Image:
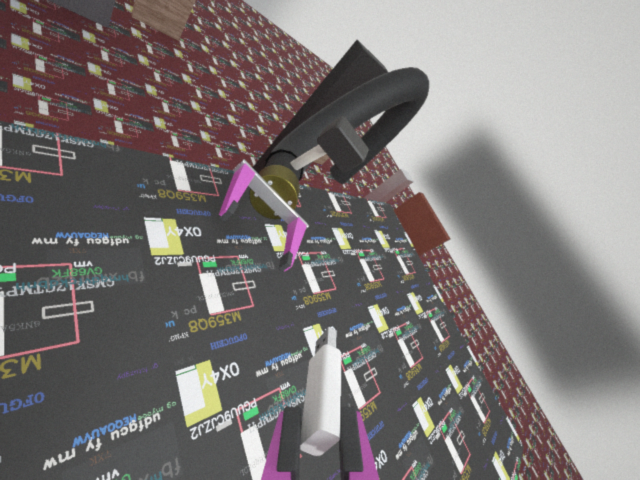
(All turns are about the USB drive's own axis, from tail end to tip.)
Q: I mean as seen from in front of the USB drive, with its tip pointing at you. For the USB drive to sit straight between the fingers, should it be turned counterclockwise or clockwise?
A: clockwise

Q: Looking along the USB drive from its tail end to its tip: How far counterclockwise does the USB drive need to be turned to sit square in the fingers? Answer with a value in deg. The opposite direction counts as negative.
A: +31

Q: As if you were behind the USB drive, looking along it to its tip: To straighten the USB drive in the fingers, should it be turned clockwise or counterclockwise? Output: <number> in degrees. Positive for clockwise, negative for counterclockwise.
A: -31

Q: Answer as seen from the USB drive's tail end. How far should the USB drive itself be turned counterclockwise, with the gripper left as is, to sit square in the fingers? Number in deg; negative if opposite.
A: +31
